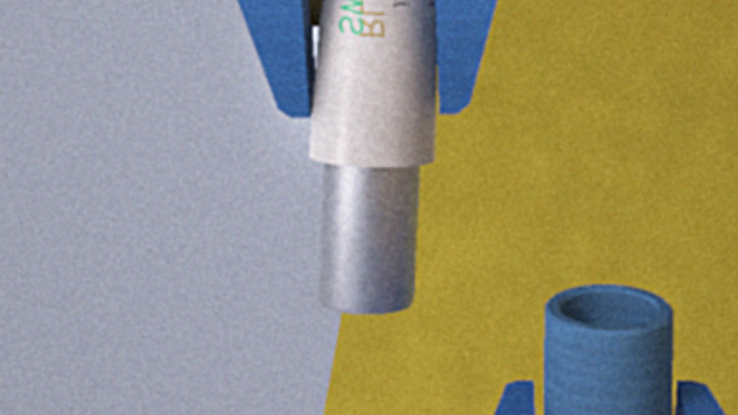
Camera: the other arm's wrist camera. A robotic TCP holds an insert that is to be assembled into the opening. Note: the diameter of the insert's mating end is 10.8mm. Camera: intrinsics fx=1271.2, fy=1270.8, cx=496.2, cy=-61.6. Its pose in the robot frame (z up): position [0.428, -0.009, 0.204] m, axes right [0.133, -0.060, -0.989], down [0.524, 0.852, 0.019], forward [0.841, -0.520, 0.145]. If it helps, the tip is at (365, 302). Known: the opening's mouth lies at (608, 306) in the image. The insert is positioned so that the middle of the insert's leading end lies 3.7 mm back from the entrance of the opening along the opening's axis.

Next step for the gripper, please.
Tilt the insert's back end 3° left and 7° towards the camera, pivoting on its tip. Shift the insert 28.0 mm right and 8.0 mm away from the camera. Then push it straight in.
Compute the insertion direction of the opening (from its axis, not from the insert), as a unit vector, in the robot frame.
[0.60, 0.80, 0.03]
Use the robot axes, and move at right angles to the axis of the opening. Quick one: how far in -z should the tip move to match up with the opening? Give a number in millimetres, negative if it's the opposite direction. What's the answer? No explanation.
26.5
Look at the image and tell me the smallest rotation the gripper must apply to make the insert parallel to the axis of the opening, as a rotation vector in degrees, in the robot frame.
[-1, 1, -7]
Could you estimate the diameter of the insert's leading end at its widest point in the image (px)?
92 px
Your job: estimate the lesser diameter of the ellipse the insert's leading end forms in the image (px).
24 px
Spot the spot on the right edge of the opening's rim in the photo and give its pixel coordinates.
(656, 306)
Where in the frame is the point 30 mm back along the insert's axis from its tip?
(378, 34)
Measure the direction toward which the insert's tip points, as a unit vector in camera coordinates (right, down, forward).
[-0.04, 1.00, -0.03]
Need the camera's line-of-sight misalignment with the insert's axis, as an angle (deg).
75°
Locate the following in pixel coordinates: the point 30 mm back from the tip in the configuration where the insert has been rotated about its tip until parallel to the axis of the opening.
(363, 37)
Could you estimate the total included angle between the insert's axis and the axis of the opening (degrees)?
7°
